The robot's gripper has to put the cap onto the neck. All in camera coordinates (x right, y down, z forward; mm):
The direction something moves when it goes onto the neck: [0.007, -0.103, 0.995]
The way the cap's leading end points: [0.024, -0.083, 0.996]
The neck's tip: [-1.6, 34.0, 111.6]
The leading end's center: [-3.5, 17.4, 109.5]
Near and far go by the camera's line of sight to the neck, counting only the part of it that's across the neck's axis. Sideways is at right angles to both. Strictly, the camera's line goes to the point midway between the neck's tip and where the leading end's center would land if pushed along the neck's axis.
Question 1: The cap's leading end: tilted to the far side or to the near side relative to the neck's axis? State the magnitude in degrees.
far side, 1 degree
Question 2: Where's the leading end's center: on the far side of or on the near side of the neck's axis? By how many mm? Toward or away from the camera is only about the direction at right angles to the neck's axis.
near side, 16.5 mm
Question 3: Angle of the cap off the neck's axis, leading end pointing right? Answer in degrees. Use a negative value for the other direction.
+1
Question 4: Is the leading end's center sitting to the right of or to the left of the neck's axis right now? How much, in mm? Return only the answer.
left, 3.3 mm
